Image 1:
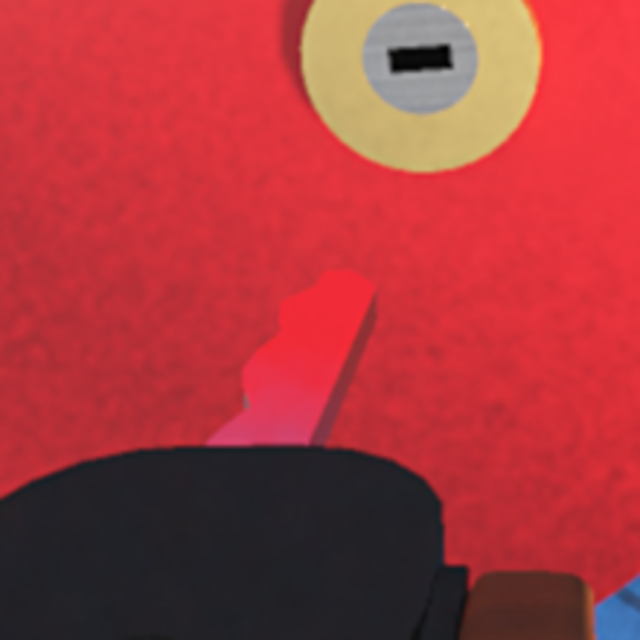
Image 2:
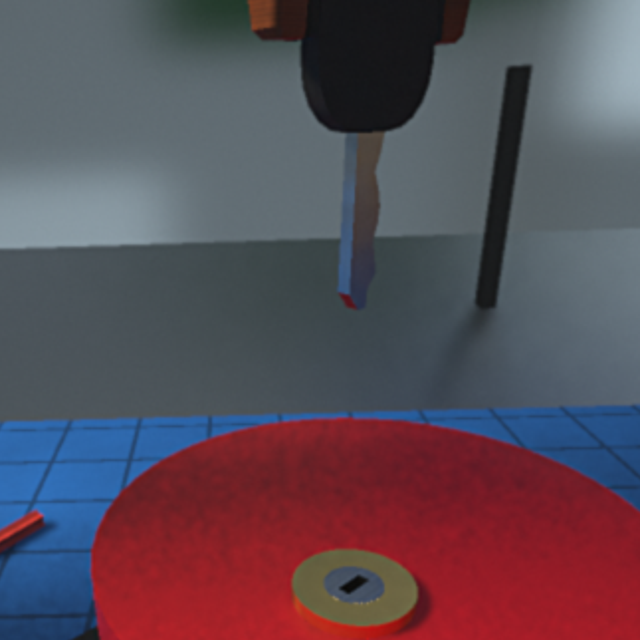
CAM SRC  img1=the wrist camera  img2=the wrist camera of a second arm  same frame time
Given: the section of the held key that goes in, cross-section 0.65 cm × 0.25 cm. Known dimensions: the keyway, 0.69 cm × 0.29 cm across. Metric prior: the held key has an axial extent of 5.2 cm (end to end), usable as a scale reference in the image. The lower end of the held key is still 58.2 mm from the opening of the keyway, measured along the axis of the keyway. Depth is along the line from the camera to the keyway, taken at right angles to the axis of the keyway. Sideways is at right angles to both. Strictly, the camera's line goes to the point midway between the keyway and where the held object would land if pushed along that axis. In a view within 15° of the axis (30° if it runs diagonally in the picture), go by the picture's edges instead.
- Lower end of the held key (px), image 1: (339, 286)
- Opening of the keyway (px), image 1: (420, 58)
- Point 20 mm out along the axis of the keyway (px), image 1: (390, 112)
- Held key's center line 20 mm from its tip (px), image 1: (276, 414)
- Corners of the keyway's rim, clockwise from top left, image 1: (386, 47), (451, 43), (453, 69), (389, 74)
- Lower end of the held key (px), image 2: (356, 307)
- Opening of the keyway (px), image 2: (353, 584)
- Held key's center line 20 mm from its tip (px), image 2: (363, 181)
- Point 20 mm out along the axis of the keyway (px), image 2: (359, 501)
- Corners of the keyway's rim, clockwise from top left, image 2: (337, 588), (358, 574), (370, 580), (348, 595)
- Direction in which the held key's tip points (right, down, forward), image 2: [0.03, 0.89, 0.45]
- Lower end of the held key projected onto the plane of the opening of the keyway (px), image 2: (339, 584)
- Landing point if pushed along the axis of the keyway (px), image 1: (442, 75)
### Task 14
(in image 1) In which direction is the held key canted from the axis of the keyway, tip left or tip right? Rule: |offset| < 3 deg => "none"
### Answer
none
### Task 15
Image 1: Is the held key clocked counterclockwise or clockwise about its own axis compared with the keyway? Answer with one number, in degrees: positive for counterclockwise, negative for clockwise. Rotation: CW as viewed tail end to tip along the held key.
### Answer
-4
